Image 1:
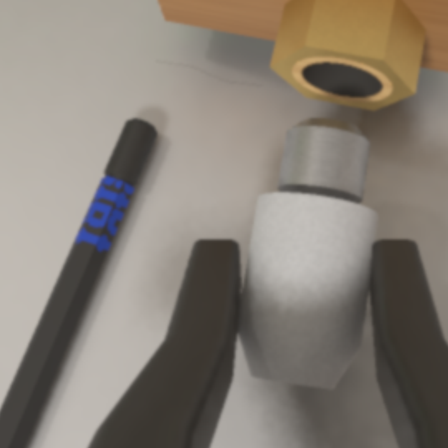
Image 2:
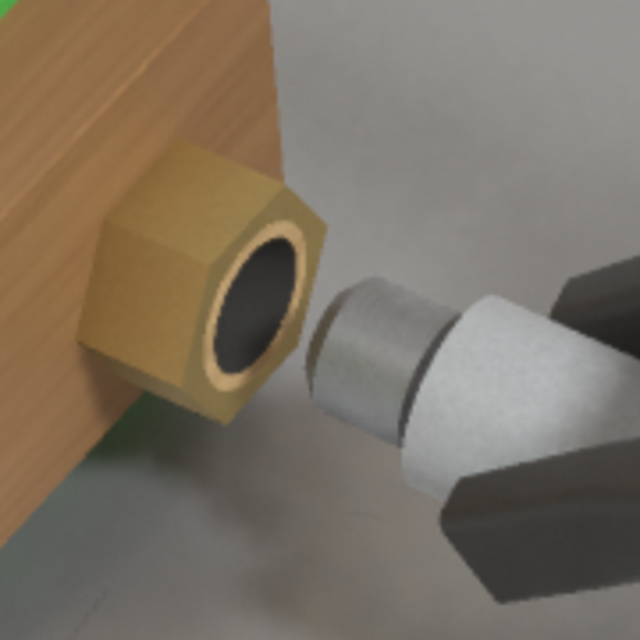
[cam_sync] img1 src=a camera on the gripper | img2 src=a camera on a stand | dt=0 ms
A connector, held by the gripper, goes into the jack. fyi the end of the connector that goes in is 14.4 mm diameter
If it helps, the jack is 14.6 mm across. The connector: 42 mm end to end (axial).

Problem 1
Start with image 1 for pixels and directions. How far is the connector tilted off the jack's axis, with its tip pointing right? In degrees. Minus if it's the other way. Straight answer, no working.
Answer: -3

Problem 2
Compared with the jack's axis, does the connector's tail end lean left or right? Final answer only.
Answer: Right

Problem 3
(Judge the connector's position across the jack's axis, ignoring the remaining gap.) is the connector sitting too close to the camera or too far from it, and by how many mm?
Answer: too close to the camera, 1 mm

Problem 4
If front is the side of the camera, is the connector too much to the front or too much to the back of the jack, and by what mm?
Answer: Too much to the front, 1 mm.

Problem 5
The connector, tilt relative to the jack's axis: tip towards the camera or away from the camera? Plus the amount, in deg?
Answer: 4 deg towards
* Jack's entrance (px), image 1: (342, 80)
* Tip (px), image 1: (330, 127)
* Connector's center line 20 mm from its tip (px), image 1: (312, 243)
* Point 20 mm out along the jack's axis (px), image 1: (319, 188)
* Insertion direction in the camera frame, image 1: [0.19, -0.92, 0.34]
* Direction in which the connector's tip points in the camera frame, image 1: [0.14, -0.95, 0.26]
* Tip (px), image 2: (331, 335)
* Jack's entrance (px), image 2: (255, 306)
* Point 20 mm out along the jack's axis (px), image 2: (424, 381)
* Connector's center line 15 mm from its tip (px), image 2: (463, 395)
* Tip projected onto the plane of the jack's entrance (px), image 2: (252, 300)
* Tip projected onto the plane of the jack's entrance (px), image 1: (340, 77)
